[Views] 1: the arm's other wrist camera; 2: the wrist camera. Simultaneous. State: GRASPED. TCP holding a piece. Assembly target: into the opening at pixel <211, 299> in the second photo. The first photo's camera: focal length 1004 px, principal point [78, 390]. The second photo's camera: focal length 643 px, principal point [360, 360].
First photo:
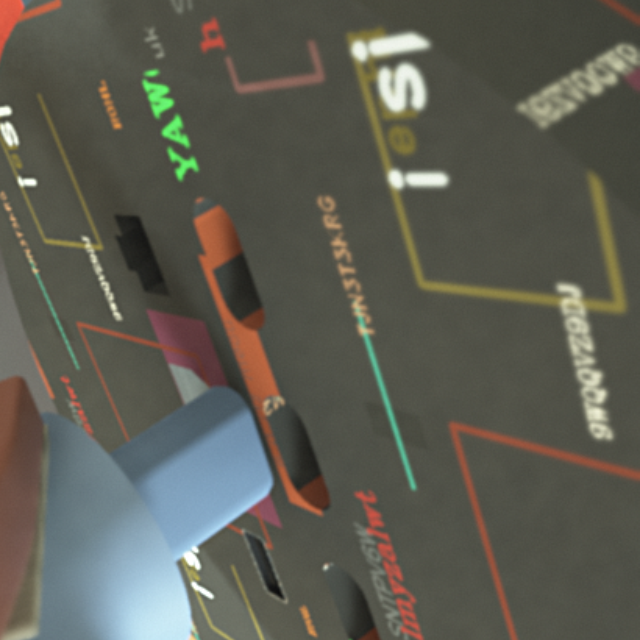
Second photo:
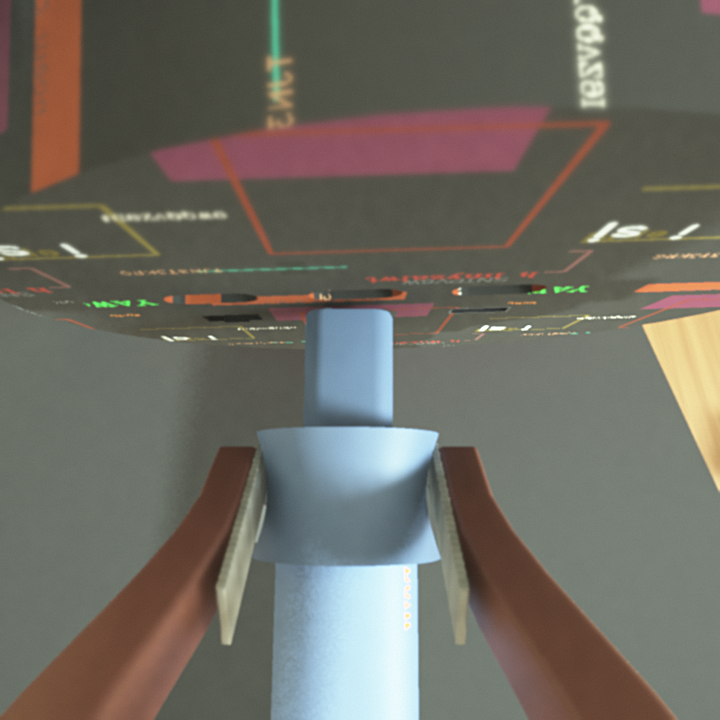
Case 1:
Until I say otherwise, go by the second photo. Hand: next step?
Tilt the piece's back end 3 deg right and 5 deg to the far side, pivoting on its tip. Shift the piece 27 mm left and 5 mm to the near side. Then push it straight in.
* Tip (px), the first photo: [242, 439]
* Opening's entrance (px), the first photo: [228, 266]
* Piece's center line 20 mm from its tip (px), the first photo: [132, 514]
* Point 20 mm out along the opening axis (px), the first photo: [96, 344]
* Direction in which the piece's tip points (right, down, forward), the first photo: [0.79, -0.47, 0.40]
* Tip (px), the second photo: [349, 313]
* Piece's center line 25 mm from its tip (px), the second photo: [347, 435]
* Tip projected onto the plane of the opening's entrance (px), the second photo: [348, 303]
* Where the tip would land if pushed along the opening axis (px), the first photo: [254, 431]

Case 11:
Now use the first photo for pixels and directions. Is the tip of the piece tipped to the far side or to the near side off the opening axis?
Far side

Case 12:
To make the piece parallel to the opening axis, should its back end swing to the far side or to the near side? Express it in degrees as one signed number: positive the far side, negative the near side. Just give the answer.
5
